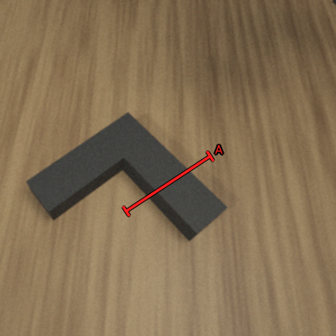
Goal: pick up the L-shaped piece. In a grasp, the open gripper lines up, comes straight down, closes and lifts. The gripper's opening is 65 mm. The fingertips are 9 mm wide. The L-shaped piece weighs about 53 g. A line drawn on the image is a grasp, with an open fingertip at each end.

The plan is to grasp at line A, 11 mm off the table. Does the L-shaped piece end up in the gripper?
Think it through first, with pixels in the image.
Open fingertips: [126, 211] and [210, 156]
Way in: clear.
The fingers overlap it by 6 mm from their tips.
Width at the pads: 24 mm
Once gripped, the pads press on it about 5° from head-on.
Weight: about 53 g
Center of mass: [125, 174], 27 mm horizontally from the middle of where it's gripped
The pads can hold that.
Answer: Yes.
